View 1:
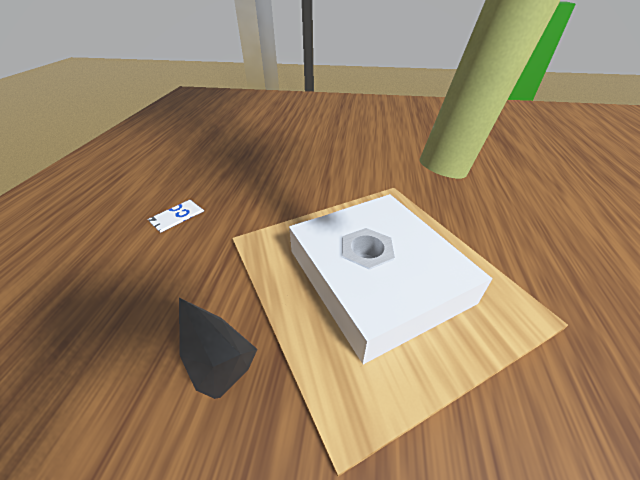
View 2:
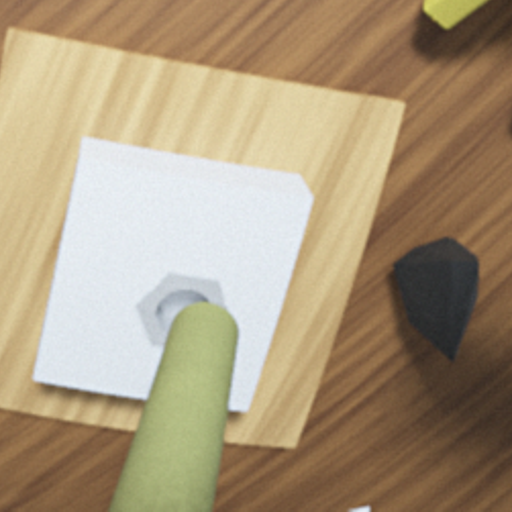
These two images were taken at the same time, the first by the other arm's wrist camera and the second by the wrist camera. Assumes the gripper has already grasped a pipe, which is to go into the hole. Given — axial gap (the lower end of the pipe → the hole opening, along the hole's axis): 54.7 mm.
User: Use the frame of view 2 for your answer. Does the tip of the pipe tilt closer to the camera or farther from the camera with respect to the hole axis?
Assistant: Farther
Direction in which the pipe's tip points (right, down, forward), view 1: [-0.19, 0.77, 0.61]
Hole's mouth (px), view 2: (183, 313)
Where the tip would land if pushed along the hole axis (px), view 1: (410, 277)

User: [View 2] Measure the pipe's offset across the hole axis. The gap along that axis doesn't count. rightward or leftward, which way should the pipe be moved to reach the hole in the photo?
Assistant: leftward

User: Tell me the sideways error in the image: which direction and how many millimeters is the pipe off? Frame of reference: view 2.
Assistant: Right, 4 mm
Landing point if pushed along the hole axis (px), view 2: (185, 234)

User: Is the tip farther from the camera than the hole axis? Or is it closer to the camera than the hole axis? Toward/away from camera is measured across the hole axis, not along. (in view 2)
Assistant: Closer

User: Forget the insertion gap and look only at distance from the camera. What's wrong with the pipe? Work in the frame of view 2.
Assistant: Too close to the camera.
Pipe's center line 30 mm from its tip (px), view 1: (492, 61)
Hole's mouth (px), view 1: (367, 246)
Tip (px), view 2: (204, 332)

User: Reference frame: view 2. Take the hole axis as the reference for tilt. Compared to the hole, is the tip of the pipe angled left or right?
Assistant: Right.

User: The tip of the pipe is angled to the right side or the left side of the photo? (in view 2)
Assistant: It is angled to the right side.
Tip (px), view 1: (442, 166)
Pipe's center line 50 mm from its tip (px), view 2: (174, 458)
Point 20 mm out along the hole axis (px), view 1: (372, 214)

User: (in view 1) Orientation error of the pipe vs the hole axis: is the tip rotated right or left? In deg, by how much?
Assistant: Left, 9°

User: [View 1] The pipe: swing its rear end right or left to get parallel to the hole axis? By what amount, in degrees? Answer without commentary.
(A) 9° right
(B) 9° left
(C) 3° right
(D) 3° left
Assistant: B
